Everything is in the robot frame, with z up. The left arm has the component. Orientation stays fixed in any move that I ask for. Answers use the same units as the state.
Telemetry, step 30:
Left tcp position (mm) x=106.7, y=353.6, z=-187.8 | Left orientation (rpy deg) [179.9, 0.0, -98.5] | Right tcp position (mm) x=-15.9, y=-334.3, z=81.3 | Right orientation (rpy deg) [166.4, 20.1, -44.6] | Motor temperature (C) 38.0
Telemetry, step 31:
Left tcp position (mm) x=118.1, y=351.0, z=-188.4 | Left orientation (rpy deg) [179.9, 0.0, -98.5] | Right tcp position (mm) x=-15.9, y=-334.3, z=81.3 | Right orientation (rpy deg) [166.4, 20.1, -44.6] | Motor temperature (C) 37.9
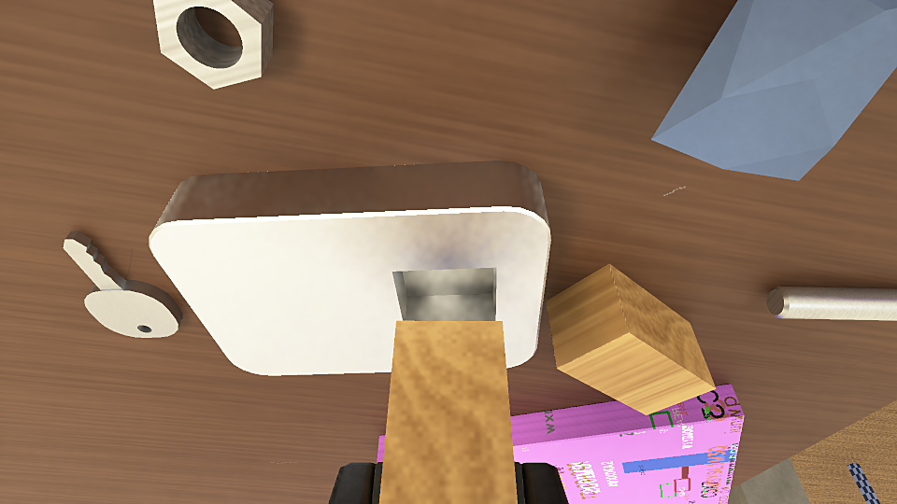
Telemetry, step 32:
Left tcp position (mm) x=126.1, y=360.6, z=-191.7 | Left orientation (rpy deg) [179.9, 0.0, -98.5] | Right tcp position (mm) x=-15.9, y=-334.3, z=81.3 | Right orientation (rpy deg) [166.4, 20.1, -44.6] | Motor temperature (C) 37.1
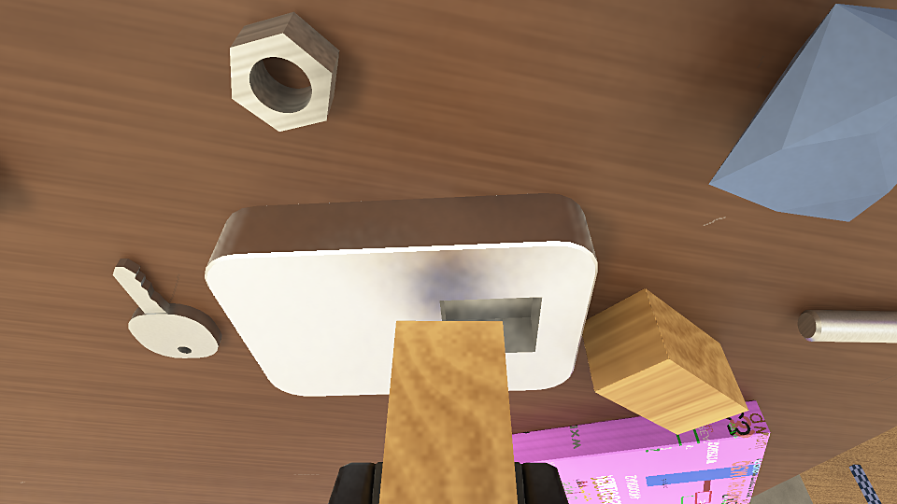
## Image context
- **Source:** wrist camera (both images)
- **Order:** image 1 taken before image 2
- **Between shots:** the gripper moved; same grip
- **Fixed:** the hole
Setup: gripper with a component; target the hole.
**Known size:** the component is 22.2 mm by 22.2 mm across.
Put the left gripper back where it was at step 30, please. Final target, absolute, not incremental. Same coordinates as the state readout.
x=106.7, y=353.6, z=-187.8

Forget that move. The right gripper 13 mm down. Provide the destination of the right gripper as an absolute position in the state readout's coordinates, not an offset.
x=-15.9, y=-334.3, z=68.3

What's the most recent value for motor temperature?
37.1 C
